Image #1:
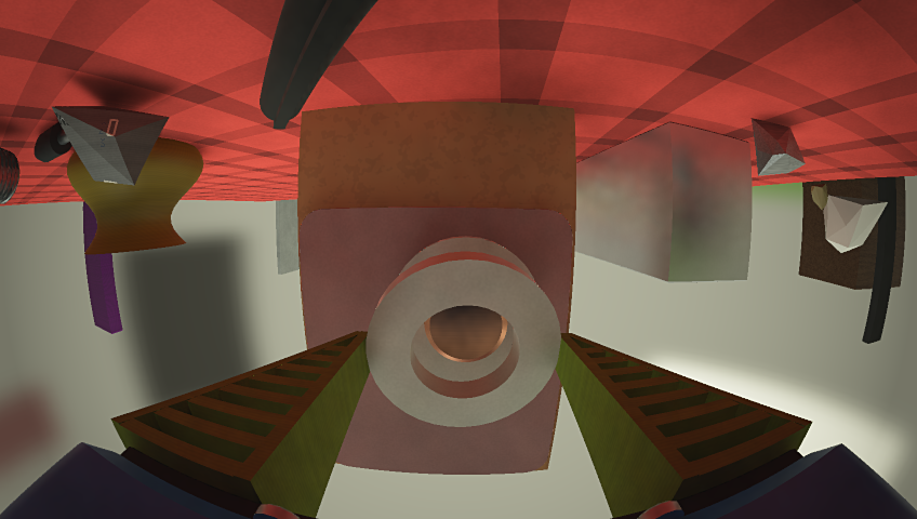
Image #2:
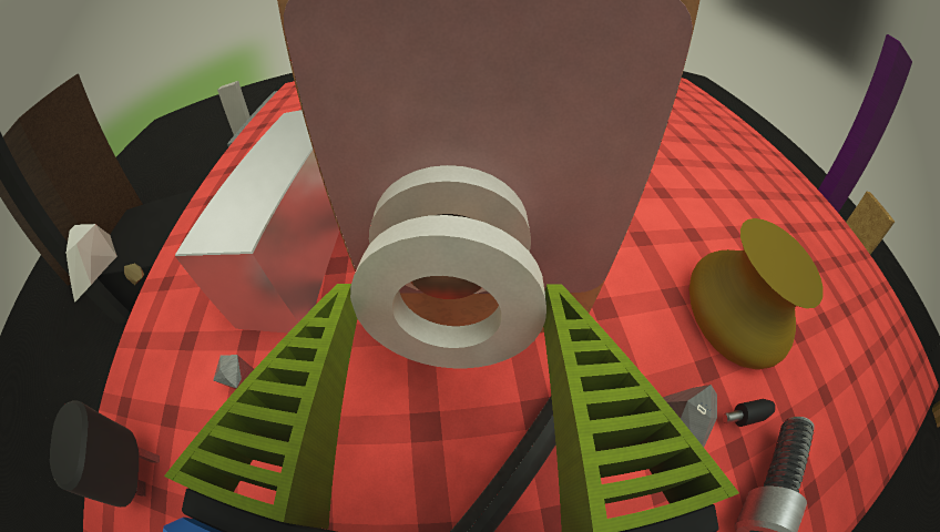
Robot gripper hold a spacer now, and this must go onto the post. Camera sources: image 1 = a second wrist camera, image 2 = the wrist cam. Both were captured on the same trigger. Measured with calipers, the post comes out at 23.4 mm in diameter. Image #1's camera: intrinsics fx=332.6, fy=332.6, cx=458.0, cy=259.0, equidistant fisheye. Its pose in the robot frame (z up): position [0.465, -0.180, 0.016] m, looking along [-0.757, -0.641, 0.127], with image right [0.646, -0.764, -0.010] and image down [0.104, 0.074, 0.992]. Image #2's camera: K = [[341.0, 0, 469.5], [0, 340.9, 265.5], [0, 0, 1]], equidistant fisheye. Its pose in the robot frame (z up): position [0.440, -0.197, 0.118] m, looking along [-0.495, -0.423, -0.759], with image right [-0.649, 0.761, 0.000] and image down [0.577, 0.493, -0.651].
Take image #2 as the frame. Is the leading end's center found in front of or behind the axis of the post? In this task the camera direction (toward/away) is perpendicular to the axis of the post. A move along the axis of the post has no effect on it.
In front
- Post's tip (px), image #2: (447, 278)
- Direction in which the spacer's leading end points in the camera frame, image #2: [0.07, -0.66, 0.75]
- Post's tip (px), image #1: (466, 326)
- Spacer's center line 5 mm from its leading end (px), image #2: (447, 308)
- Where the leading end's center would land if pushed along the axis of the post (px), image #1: (462, 332)
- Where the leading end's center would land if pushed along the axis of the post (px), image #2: (450, 274)
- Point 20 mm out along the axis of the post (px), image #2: (444, 344)
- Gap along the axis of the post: 6.5 mm
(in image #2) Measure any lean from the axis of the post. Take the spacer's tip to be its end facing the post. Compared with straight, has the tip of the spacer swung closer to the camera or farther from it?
farther
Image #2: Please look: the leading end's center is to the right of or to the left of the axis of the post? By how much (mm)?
Right, 0.7 mm
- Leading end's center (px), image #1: (463, 340)
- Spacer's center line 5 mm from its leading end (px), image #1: (464, 350)
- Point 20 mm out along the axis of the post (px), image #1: (467, 355)
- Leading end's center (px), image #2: (449, 293)
